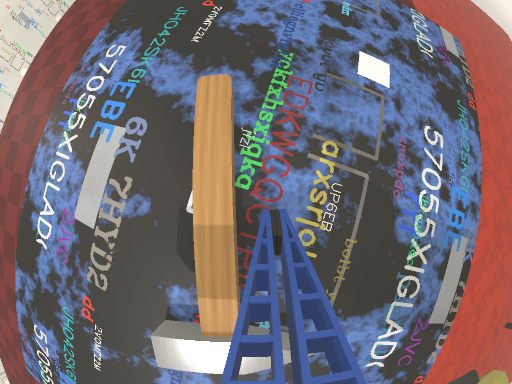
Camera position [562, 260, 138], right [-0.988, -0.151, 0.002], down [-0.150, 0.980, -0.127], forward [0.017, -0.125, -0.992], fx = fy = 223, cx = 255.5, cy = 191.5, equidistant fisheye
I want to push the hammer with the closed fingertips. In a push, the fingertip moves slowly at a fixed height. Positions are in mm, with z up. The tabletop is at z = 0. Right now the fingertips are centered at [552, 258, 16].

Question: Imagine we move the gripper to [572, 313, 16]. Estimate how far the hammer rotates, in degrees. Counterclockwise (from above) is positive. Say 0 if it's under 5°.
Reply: 18

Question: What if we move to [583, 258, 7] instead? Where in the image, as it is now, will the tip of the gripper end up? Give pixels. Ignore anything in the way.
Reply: [220, 211]

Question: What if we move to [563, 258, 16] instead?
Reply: [254, 217]
